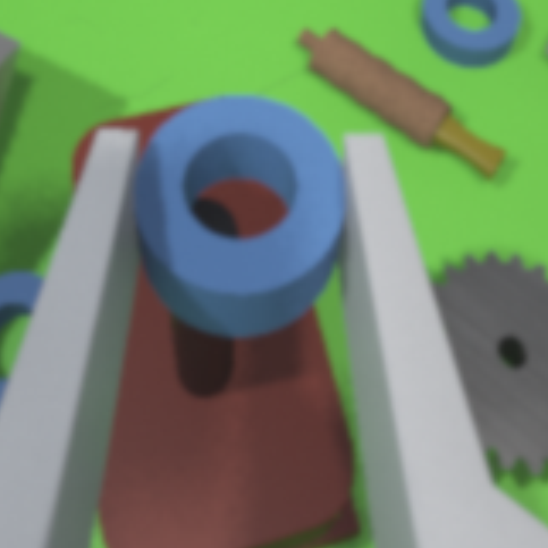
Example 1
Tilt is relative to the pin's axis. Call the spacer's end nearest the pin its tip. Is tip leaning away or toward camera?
toward

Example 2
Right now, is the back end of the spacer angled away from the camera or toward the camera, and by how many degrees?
Away from the camera, 8 degrees

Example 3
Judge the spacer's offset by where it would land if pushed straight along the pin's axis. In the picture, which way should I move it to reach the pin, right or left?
left
